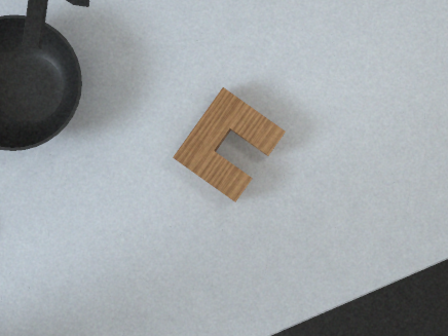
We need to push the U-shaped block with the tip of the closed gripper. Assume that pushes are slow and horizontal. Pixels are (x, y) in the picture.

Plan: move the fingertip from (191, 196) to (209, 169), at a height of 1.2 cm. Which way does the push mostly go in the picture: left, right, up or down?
up

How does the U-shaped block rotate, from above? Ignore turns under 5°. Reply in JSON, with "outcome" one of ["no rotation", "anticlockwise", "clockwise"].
{"outcome": "no rotation"}
